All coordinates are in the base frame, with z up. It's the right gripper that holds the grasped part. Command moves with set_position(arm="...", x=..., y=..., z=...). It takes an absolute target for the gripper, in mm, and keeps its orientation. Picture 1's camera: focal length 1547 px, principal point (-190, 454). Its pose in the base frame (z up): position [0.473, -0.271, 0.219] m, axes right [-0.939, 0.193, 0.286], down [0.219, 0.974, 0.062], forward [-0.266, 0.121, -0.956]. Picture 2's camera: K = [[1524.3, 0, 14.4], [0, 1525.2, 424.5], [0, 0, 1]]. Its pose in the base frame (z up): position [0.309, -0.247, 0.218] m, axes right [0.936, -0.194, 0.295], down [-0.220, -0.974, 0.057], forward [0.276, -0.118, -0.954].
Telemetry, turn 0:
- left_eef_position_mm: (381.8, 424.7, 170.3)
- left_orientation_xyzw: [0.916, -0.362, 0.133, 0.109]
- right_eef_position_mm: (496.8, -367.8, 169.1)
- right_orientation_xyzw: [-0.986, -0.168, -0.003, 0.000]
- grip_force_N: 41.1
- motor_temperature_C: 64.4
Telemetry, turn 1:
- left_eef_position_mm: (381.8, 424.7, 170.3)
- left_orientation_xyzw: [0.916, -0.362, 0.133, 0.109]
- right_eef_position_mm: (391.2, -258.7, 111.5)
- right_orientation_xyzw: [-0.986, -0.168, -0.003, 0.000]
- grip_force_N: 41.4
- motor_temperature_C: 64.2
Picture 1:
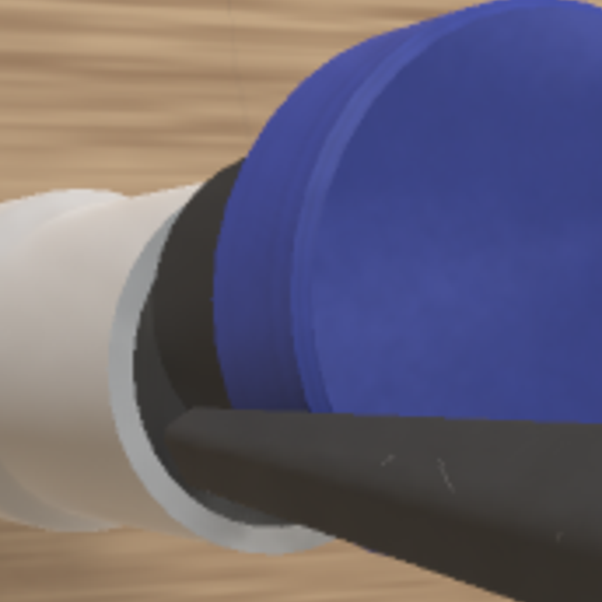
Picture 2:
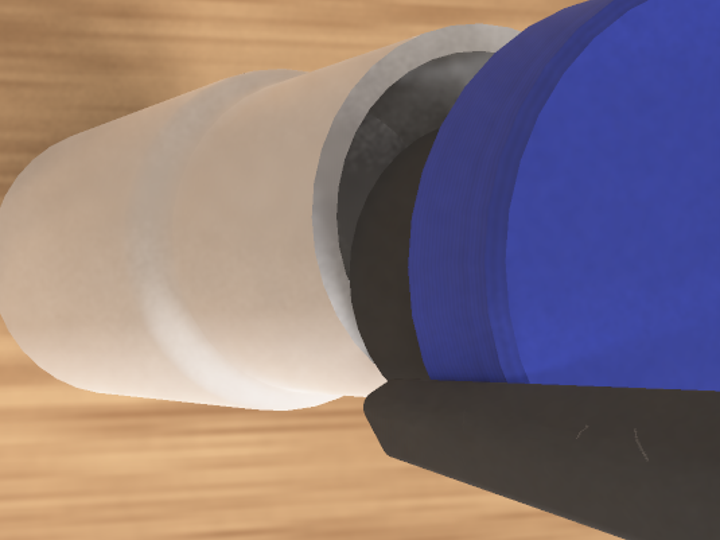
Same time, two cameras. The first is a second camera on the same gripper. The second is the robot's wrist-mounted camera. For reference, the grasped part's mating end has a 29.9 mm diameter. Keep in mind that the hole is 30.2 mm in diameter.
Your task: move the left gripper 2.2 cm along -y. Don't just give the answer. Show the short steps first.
Now at (381.8, 424.7, 170.3)
Move by (0.0, -22.0, 0.0)
x: 381.8 + 0.0 = 381.8
y: 424.7 - 22.0 = 402.7
z: 170.3 + 0.0 = 170.3
So: set_position(arm="left", x=381.8, y=402.7, z=170.3)
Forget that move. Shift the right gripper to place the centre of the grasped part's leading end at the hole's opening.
set_position(arm="right", x=392.5, y=-253.5, z=110.4)
